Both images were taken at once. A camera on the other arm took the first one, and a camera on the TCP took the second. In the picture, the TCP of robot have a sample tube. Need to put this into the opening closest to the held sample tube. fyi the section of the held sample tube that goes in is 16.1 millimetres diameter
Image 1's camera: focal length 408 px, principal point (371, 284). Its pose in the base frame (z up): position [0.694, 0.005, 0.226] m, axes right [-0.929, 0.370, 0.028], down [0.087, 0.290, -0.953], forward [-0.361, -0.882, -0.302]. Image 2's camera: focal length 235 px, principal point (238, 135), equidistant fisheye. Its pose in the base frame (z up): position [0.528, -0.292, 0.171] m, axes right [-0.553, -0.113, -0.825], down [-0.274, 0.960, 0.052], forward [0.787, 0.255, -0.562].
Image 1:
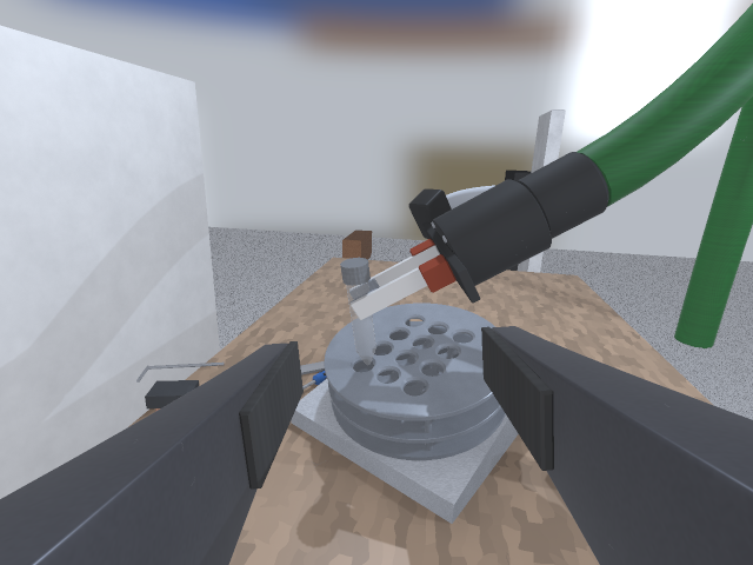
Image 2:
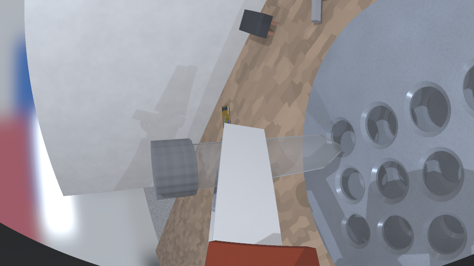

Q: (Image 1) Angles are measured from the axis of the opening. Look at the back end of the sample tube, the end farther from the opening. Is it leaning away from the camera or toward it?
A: Away
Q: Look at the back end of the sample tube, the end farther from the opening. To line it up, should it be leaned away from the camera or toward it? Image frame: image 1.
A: Toward it
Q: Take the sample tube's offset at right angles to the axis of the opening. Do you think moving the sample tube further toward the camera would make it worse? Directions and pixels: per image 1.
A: Yes
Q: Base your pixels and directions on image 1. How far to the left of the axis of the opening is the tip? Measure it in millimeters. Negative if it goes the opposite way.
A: -3.9
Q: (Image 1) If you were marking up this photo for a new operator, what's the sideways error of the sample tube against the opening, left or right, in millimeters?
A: Right, 3.9 mm
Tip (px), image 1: (368, 363)
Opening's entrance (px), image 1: (363, 363)
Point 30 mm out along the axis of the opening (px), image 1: (358, 332)
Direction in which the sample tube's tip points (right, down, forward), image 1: [0.11, 0.91, 0.41]
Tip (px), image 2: (339, 148)
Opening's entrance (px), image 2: (340, 137)
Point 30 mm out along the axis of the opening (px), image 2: (293, 144)
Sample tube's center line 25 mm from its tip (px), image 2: (301, 153)
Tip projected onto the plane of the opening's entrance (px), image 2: (342, 148)
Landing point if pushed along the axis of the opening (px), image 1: (368, 366)
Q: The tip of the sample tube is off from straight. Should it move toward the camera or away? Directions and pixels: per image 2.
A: toward
